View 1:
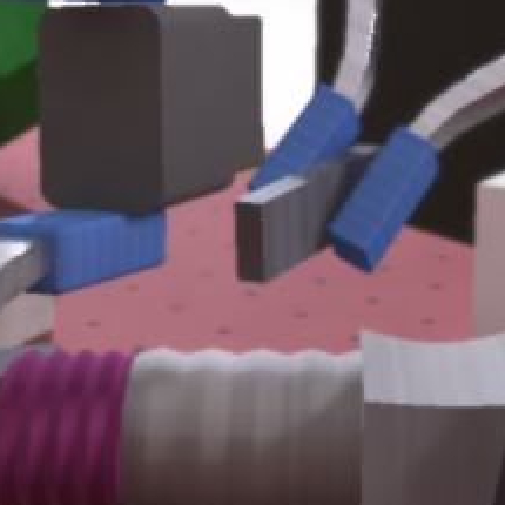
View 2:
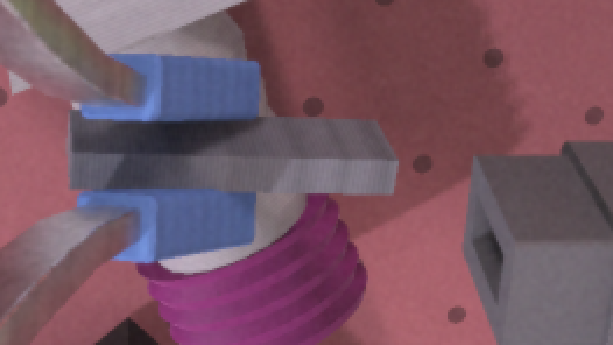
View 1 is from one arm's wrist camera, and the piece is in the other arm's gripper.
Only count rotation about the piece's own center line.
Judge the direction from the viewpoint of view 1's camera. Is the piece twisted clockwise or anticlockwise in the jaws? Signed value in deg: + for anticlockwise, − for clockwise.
23
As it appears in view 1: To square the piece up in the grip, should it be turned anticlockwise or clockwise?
clockwise
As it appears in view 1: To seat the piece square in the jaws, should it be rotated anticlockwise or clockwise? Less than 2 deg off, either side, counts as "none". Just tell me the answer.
clockwise
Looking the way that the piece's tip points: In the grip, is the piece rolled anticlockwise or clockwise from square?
clockwise
